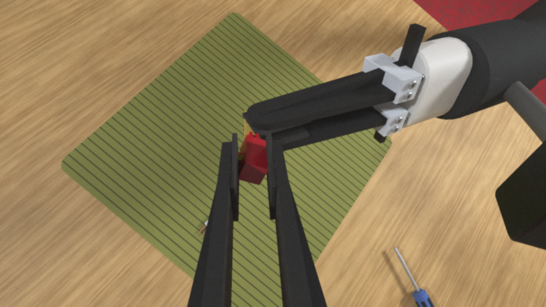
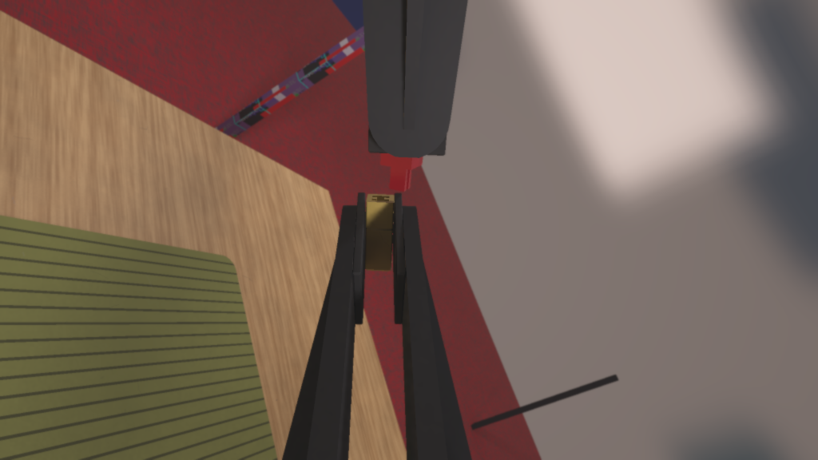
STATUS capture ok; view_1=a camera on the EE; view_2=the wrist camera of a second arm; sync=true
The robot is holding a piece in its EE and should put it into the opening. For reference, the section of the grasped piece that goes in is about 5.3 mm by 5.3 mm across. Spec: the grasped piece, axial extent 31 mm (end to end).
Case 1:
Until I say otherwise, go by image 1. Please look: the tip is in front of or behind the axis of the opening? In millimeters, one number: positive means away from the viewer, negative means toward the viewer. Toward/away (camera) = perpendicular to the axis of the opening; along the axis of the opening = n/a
-6.2

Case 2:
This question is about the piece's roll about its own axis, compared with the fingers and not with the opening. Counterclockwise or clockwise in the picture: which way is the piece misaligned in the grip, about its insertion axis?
clockwise

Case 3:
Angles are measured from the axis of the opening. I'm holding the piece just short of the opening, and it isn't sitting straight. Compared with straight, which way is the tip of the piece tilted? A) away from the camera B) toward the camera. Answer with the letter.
A

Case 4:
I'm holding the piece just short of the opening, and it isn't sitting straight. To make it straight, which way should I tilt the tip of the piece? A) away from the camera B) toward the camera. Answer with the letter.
B

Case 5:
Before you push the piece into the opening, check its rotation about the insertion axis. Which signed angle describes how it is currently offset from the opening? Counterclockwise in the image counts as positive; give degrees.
-22°

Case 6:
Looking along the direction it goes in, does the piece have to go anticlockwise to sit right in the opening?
Yes

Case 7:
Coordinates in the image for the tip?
[252, 136]

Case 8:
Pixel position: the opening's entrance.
[252, 140]

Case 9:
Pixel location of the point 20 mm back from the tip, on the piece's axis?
[252, 159]

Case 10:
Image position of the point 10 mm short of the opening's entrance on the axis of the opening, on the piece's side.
[252, 152]

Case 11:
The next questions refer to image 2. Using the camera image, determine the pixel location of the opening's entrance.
[380, 198]

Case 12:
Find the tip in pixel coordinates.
[399, 188]

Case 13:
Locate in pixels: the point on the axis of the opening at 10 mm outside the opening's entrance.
[381, 168]

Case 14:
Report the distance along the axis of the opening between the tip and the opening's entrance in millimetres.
3.6 mm

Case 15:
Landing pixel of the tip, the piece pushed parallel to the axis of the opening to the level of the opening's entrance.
[399, 199]

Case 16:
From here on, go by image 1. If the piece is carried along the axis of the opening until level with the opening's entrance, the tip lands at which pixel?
[252, 132]
